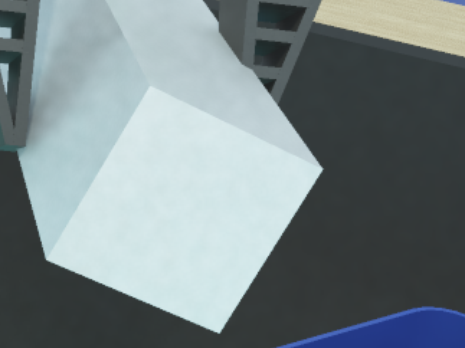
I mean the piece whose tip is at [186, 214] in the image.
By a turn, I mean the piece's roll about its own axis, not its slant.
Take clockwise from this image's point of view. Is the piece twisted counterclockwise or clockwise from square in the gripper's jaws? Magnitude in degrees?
clockwise, 20.0 deg
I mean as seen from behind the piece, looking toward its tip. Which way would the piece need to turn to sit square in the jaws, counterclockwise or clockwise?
clockwise
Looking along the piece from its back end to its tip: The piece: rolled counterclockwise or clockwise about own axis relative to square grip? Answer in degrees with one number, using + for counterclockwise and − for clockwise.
20.0
